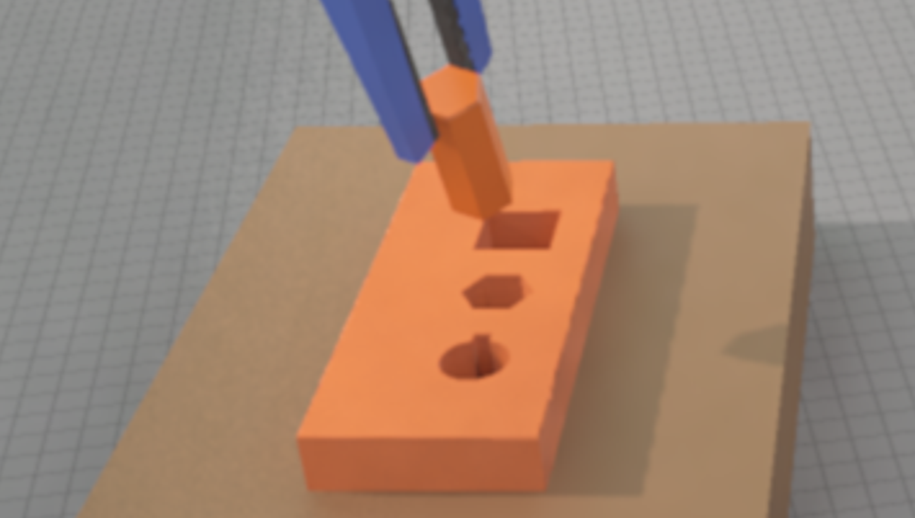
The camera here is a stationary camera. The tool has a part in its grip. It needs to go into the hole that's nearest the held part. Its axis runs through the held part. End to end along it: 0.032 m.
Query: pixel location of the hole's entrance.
(497, 291)
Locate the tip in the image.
(482, 195)
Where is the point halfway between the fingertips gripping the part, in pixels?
(448, 110)
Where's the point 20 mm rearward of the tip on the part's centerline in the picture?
(461, 132)
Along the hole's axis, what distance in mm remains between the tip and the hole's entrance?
23 mm
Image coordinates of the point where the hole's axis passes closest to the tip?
(483, 195)
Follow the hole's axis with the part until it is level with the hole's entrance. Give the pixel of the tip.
(496, 290)
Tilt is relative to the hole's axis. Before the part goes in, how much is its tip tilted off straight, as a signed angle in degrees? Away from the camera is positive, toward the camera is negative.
+22°
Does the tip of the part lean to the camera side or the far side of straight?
It leans to the far side, by 22°.
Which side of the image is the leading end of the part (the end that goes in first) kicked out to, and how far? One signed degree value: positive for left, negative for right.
-7°
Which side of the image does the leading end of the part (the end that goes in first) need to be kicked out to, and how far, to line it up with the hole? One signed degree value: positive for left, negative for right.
7°
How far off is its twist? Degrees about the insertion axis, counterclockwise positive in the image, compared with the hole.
-23
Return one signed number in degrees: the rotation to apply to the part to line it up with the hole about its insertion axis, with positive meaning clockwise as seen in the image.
-23
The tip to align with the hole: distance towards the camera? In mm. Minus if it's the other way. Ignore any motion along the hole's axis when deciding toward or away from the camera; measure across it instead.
0
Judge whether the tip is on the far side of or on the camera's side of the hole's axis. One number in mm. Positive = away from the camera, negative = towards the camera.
0
